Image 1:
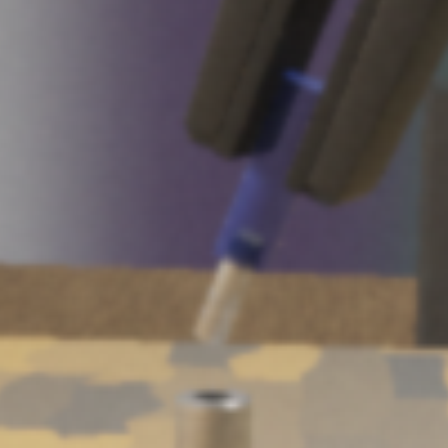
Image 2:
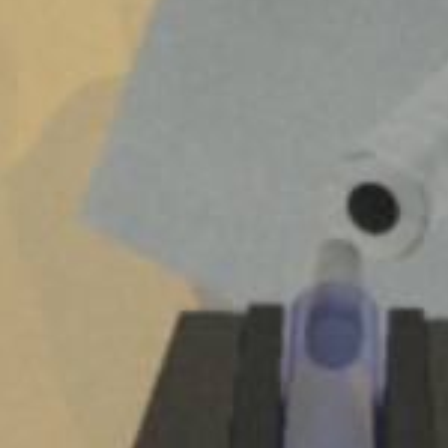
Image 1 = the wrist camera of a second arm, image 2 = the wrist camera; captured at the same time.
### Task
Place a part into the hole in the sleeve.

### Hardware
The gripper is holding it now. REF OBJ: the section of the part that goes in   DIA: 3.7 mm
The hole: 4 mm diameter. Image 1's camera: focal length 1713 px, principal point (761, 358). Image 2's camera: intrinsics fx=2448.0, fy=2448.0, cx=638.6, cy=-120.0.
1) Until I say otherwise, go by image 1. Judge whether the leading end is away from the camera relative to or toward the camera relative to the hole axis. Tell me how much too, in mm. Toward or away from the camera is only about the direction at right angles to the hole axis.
toward, 1.3 mm
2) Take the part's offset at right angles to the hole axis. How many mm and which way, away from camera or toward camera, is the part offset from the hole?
1.3 mm toward the camera.
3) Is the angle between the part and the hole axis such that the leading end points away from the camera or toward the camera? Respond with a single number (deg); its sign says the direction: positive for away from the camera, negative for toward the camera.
8
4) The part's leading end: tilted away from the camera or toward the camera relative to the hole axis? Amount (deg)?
away, 8°
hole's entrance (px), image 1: (212, 396)
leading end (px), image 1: (209, 338)
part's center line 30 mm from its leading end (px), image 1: (306, 97)
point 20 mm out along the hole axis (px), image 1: (214, 224)
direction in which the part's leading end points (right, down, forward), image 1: [-0.42, 0.88, 0.21]
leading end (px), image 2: (336, 262)
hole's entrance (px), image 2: (373, 208)
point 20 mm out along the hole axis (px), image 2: (261, 316)
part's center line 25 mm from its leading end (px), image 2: (330, 433)
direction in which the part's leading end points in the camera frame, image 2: [-0.10, -0.26, 0.96]
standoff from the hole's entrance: 7.1 mm
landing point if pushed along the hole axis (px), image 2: (373, 225)
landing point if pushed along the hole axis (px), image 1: (209, 398)
